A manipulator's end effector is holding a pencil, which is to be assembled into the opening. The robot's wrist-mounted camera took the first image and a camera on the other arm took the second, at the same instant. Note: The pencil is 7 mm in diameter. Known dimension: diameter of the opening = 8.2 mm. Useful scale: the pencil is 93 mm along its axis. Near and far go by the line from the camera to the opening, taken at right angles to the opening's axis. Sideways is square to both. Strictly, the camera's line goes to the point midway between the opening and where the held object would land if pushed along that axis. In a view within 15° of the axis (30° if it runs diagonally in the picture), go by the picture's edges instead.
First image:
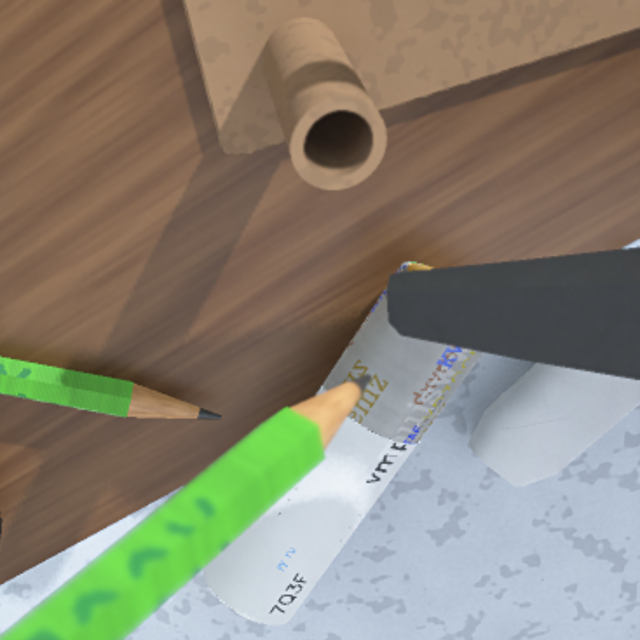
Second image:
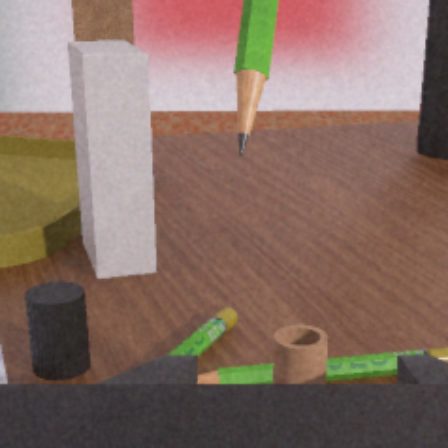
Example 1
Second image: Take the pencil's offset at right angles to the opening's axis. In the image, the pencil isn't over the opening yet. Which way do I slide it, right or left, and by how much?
Right, 12.9 mm

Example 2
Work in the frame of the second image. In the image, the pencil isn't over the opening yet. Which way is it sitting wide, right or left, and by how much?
Left, 12.9 mm

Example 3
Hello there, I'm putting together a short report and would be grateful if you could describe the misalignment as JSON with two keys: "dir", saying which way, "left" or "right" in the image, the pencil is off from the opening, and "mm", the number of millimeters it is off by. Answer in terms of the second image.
{"dir": "left", "mm": 12.9}

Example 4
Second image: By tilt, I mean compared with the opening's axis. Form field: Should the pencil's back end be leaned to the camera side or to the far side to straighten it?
The back end should be leaned 32° to the camera side.

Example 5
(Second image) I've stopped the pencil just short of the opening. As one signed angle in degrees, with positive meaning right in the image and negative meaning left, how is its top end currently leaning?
6°

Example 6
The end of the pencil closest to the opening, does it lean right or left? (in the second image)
It leans left.

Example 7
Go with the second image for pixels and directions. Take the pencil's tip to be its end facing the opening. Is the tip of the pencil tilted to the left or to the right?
The tip is tilted to the left.

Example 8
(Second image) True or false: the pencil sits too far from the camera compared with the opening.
True

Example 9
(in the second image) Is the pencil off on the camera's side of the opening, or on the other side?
the other side
